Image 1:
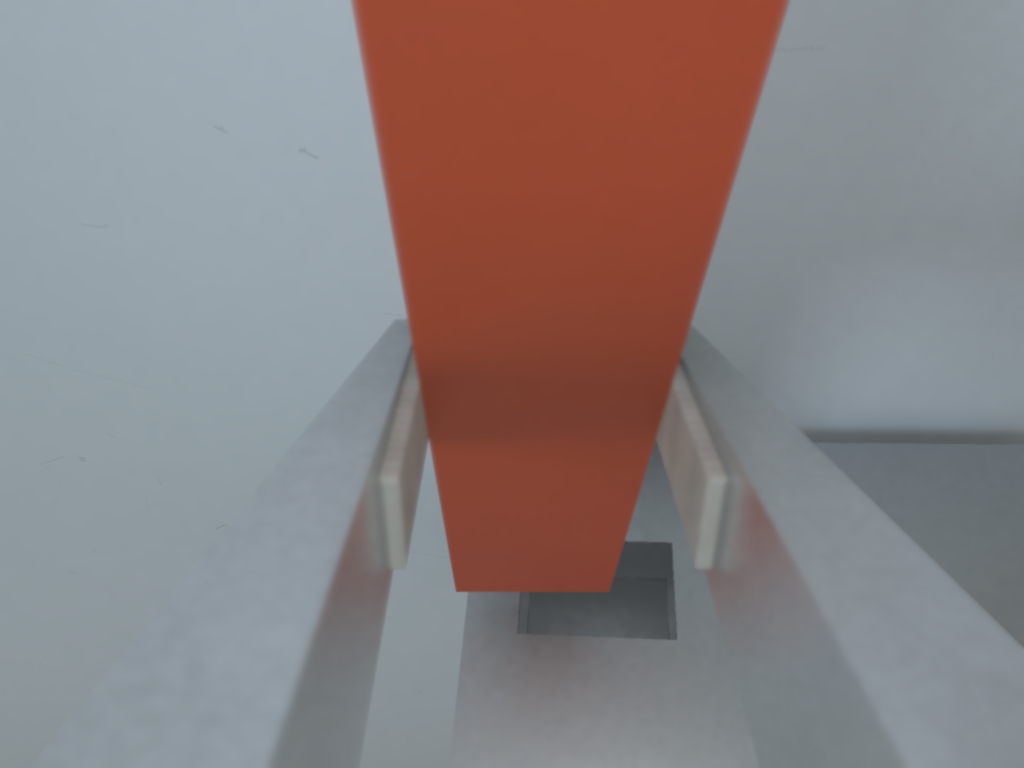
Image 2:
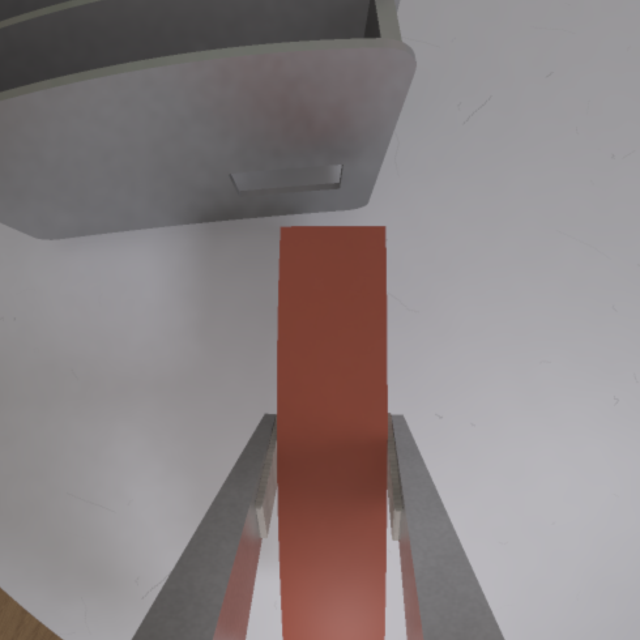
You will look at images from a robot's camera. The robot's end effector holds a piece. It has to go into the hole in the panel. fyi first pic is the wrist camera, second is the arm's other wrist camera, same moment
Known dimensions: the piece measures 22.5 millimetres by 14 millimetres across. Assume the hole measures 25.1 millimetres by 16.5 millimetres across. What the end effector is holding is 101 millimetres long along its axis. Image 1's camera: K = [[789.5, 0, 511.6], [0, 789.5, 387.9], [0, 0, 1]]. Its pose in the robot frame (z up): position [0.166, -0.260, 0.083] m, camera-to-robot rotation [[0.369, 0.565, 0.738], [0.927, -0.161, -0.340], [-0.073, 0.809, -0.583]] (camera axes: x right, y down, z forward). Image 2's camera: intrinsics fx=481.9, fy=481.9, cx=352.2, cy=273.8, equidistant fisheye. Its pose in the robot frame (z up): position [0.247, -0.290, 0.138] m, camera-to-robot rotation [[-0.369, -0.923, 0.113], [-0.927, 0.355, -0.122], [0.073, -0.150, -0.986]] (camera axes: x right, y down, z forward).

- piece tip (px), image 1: [531, 547]
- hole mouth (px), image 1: [596, 586]
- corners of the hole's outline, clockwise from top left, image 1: [523, 538], [672, 542], [677, 640], [517, 633]
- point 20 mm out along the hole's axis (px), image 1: [595, 533]
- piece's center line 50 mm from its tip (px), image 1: [542, 353]
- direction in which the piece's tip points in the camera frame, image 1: [0.00, 0.55, 0.83]
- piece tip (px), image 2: [334, 234]
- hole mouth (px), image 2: [287, 181]
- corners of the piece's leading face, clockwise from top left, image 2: [280, 226], [385, 226], [382, 242], [288, 242]
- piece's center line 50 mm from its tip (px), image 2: [333, 459]
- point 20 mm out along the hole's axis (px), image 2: [293, 266]
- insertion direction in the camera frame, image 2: [-0.10, -0.99, 0.14]
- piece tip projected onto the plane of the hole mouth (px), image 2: [329, 179]
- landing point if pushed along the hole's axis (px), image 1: [538, 581]
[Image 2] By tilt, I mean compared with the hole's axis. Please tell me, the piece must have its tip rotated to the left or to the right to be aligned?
To the left.
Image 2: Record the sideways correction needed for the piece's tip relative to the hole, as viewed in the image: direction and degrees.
Left, 6°
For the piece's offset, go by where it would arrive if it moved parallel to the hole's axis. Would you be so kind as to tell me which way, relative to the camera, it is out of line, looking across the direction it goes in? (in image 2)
Away from the camera
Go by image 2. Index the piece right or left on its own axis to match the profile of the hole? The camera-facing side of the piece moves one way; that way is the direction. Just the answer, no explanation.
right
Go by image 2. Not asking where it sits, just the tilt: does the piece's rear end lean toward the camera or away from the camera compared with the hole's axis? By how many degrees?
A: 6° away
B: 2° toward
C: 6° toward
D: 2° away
B
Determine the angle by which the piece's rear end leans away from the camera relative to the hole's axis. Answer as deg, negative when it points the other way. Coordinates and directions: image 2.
-2
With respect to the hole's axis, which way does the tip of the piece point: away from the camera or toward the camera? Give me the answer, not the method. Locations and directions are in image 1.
away
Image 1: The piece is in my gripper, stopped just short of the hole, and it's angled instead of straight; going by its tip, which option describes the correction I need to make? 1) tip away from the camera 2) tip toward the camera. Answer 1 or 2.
2
